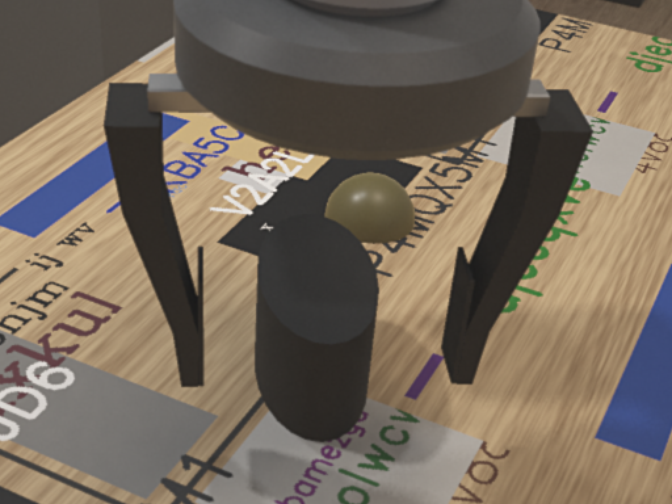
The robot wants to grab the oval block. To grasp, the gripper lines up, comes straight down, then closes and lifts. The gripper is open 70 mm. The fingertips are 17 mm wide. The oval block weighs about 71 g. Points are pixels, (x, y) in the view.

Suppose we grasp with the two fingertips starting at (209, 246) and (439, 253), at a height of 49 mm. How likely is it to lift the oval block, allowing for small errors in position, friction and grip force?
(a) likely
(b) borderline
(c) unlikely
c
